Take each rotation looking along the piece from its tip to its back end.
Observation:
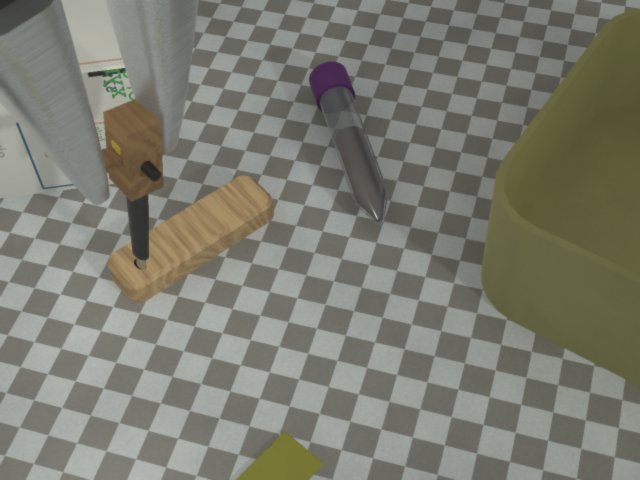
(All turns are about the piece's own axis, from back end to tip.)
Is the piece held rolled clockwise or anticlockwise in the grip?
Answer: Anticlockwise
